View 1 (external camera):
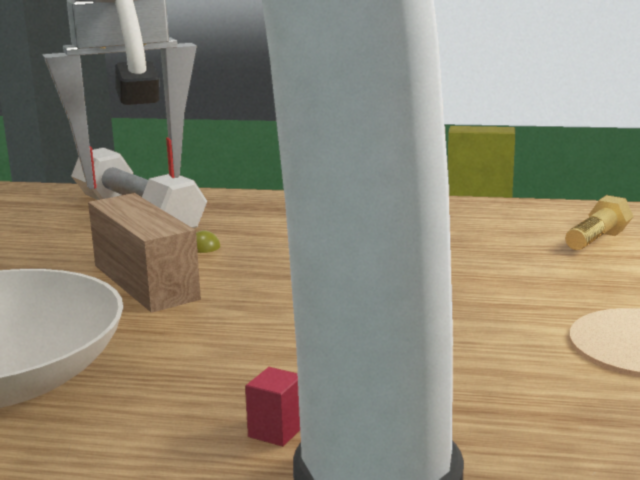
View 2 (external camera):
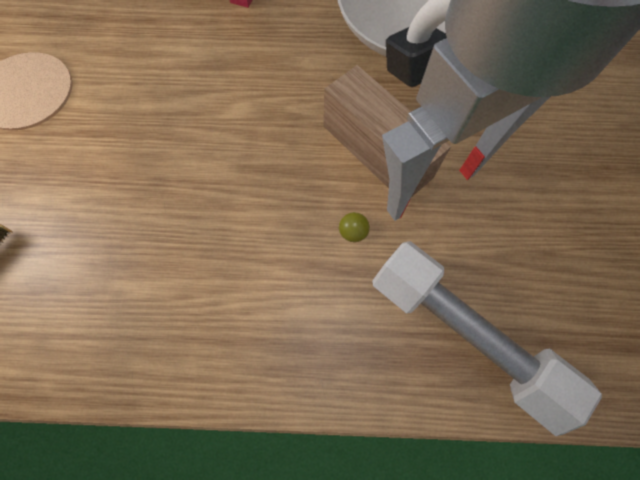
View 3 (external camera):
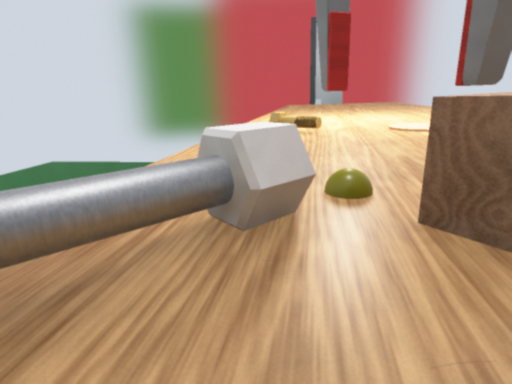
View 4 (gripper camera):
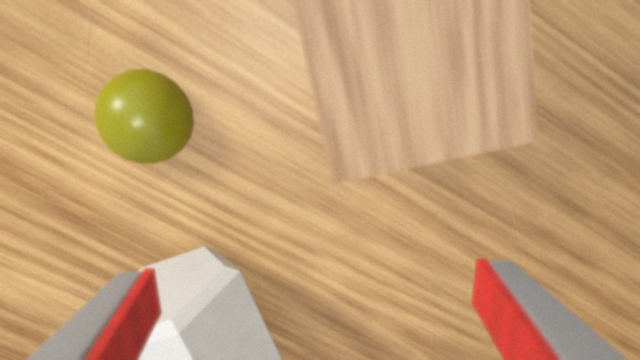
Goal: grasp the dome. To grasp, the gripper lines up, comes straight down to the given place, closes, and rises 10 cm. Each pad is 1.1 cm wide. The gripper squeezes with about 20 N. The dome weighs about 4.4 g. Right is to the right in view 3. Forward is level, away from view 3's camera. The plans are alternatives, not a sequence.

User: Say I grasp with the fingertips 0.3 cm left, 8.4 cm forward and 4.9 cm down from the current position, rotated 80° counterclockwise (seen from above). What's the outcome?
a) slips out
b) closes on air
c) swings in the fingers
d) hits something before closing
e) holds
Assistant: b

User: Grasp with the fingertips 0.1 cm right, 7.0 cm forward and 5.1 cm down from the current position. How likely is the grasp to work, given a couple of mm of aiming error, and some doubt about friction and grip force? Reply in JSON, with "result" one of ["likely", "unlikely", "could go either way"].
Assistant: {"result": "unlikely"}

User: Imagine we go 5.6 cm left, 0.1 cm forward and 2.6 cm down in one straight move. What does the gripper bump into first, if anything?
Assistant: The dumbbell

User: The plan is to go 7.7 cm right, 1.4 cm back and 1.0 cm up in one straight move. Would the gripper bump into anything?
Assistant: No.
